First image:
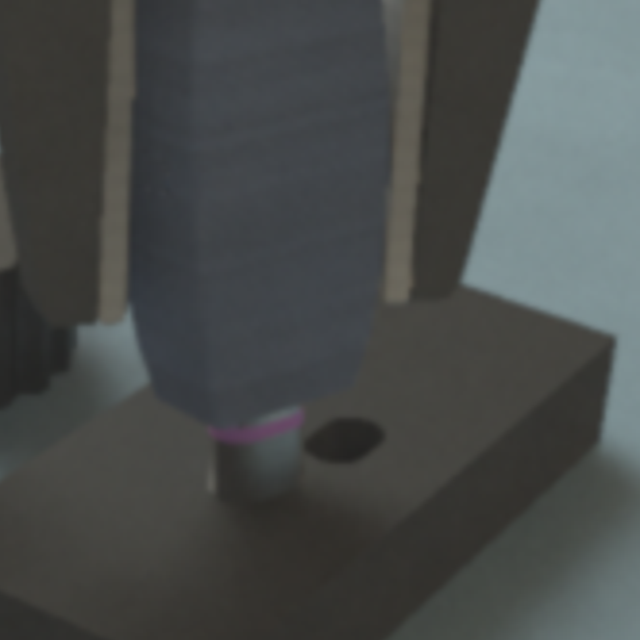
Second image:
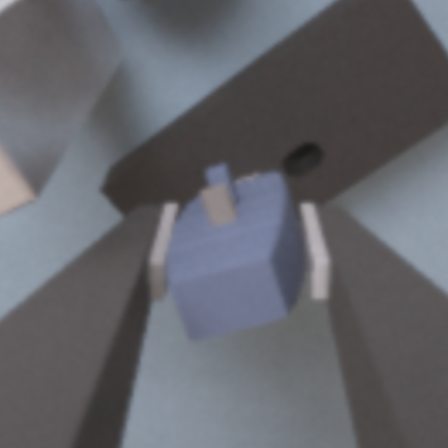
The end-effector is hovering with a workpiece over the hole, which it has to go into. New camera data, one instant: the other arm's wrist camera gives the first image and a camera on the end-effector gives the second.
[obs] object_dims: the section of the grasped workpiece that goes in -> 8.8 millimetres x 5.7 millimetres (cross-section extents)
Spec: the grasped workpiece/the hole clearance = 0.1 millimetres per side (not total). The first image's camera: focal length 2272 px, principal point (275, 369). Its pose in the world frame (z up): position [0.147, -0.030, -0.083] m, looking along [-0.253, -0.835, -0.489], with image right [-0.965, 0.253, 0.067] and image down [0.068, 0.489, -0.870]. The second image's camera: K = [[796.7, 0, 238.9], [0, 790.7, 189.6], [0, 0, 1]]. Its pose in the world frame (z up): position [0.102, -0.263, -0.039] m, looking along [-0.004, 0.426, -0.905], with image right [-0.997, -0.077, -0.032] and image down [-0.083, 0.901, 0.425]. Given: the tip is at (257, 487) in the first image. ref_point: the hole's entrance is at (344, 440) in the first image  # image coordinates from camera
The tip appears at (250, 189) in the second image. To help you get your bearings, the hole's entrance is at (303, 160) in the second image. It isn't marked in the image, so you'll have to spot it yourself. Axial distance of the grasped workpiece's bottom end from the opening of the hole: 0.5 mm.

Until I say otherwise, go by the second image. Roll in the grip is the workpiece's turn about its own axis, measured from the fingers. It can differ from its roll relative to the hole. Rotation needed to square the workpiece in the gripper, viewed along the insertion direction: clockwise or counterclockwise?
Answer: Clockwise
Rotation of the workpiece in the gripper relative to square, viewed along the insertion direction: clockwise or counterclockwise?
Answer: Counterclockwise
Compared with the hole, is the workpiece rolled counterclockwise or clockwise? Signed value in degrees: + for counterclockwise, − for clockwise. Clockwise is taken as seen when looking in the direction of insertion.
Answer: -20
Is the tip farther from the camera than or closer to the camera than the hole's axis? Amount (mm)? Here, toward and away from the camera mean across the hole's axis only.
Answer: 6.2 mm farther
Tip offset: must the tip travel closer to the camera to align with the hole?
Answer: Yes
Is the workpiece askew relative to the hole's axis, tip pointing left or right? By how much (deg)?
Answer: 2 degrees right
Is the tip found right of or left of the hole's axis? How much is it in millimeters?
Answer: 11.1 mm left
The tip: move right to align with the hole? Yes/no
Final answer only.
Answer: Yes
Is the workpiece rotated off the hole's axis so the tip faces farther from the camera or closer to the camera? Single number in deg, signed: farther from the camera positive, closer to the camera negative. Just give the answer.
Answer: 8
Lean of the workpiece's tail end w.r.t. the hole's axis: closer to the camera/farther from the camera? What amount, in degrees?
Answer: 8 degrees closer
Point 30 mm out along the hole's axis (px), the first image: (373, 143)
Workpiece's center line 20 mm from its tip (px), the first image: (253, 276)
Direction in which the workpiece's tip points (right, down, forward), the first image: [0.01, 0.92, 0.39]
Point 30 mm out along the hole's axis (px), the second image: (310, 228)
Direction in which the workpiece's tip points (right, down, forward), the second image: [0.07, -0.30, 0.95]
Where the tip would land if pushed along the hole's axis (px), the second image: (250, 188)
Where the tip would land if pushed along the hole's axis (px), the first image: (256, 492)
